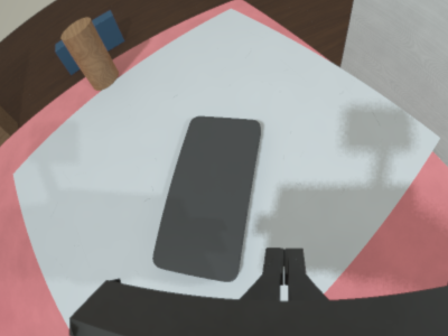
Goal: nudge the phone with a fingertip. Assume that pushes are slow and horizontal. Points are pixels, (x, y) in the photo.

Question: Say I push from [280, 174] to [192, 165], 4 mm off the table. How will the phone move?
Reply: It slides, and turns counterclockwise by about 40° (seen from above).
